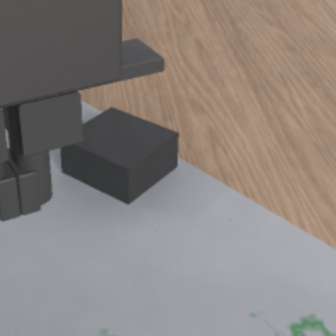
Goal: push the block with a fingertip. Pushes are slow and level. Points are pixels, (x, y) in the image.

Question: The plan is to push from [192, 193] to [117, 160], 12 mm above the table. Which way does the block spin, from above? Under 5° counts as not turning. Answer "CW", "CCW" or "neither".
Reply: CW
